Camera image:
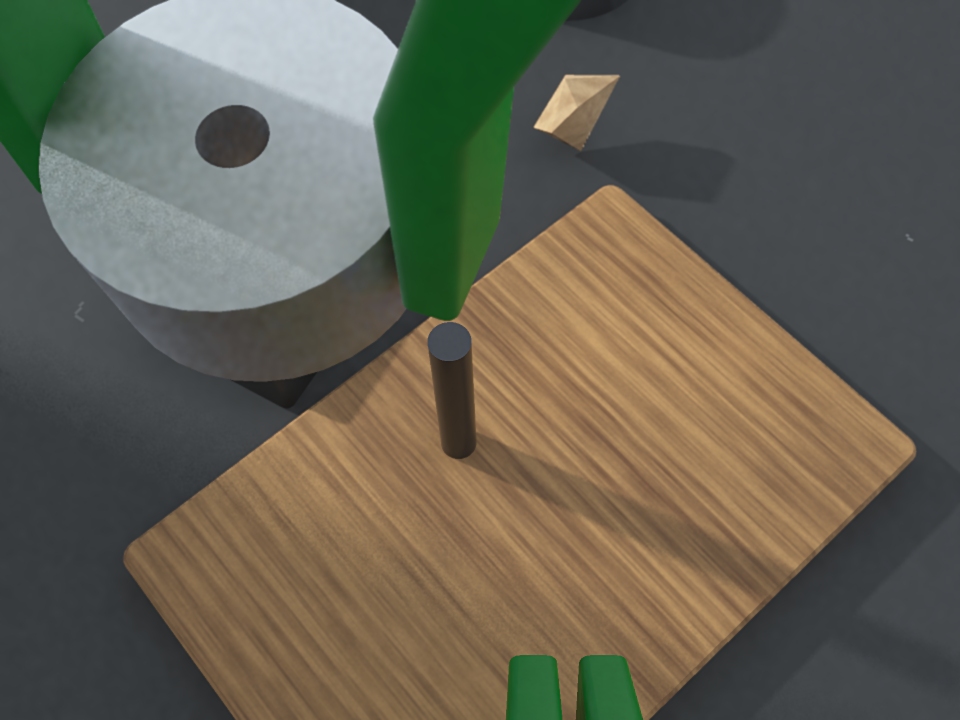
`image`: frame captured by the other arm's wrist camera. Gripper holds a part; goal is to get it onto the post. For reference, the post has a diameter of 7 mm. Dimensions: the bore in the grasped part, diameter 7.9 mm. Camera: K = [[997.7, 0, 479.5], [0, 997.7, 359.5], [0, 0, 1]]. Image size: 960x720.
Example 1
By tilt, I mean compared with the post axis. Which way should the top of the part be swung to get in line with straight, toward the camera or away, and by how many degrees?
Away from the camera, 5°

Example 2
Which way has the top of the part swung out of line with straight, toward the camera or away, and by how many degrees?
Toward the camera, 5°

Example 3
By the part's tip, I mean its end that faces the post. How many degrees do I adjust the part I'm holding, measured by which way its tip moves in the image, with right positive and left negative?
-2°

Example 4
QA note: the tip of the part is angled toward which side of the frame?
Right

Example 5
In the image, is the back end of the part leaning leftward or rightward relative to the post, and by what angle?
Leftward, 2°

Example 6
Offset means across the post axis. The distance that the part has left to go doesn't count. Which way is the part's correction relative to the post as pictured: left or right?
Right
